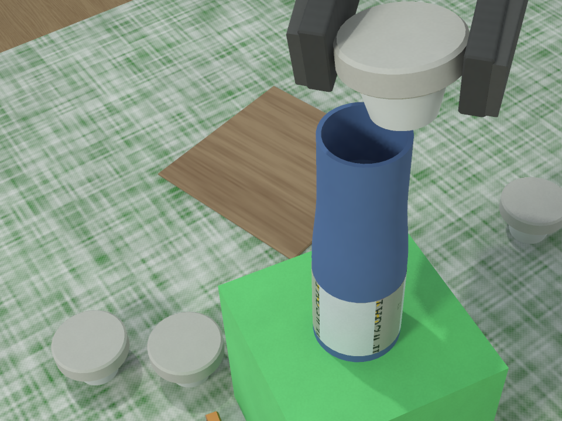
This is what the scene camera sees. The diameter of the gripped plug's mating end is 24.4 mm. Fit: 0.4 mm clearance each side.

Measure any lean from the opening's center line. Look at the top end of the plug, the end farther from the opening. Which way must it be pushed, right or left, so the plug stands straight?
Right

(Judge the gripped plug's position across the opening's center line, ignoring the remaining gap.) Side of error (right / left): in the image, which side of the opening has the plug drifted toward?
Right

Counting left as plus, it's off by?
-10 mm

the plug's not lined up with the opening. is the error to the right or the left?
to the right

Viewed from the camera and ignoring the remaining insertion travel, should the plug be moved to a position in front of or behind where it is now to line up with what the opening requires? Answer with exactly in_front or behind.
behind

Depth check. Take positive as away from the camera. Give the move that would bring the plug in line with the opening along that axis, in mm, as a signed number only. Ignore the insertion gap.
+7

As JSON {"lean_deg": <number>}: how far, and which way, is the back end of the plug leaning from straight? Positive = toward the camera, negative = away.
{"lean_deg": -5}

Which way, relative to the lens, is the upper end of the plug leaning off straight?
Away from the lens
